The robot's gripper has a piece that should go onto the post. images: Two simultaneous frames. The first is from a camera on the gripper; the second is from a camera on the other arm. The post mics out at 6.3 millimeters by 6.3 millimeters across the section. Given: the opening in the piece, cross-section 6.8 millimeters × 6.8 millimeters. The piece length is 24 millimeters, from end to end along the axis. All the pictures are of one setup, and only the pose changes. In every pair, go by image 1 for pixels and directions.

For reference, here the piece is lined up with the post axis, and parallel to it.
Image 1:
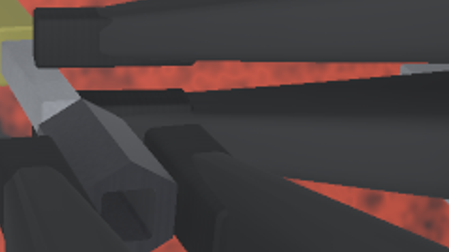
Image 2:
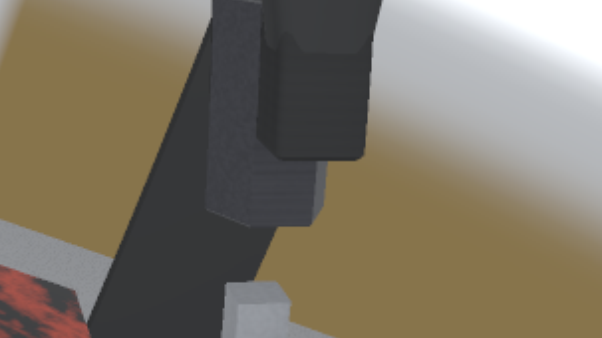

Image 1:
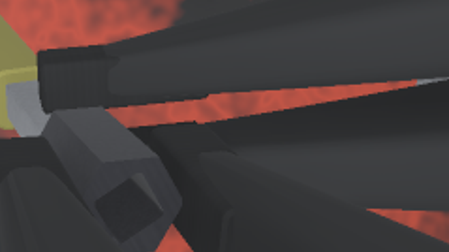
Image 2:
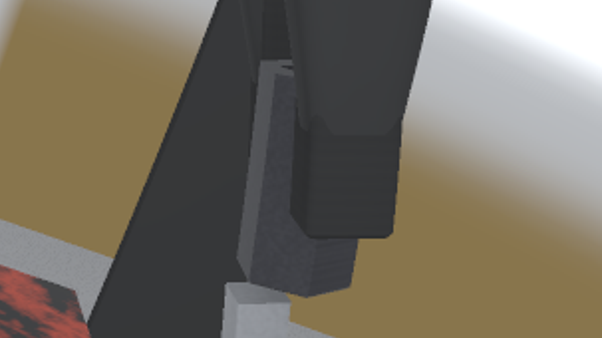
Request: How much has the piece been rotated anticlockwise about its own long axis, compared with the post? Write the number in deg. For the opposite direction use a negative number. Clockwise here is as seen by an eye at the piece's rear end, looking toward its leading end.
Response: 27

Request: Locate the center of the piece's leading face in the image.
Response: (77, 150)

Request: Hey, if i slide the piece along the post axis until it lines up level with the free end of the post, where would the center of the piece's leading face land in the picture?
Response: (73, 145)

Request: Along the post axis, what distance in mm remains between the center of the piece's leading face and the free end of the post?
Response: 2.0 mm

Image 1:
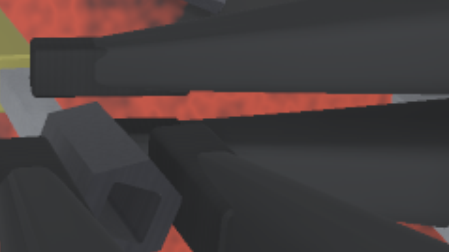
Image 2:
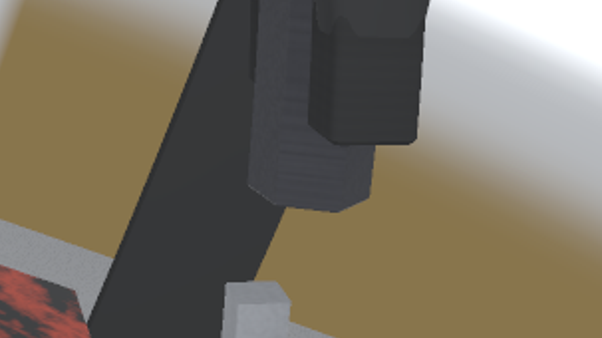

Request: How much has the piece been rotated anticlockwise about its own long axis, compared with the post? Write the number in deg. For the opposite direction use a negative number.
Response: -20

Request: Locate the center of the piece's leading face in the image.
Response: (78, 146)

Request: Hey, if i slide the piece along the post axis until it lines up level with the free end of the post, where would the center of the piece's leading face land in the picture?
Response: (59, 119)

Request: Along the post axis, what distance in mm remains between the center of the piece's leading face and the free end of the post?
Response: 11.8 mm

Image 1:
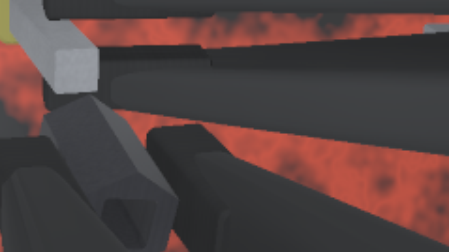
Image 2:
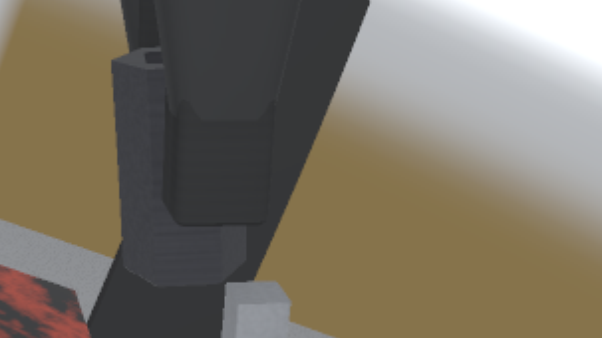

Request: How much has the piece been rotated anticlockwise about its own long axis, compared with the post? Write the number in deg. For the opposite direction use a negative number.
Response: -8

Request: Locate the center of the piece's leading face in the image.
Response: (80, 139)

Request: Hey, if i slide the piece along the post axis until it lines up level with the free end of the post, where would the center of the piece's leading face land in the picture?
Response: (74, 130)

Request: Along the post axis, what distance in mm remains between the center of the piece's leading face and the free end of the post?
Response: 3.5 mm

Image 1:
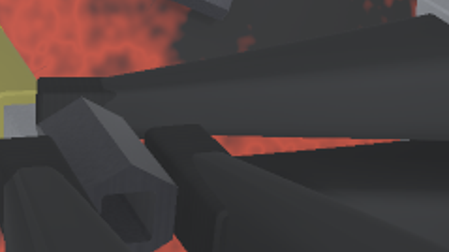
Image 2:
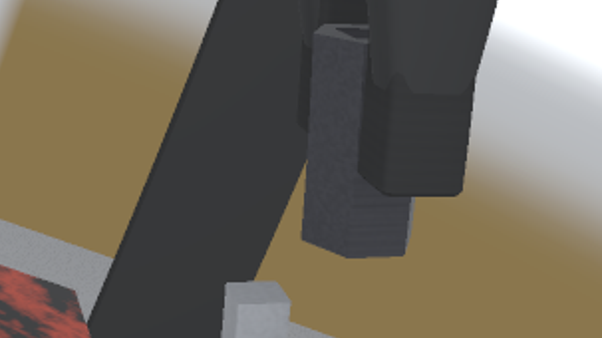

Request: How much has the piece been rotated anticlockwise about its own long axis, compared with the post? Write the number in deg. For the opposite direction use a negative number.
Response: 1

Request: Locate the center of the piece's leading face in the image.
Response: (79, 143)

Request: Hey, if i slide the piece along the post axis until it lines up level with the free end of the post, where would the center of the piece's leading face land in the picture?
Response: (68, 127)

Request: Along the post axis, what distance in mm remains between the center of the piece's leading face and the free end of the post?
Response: 6.3 mm
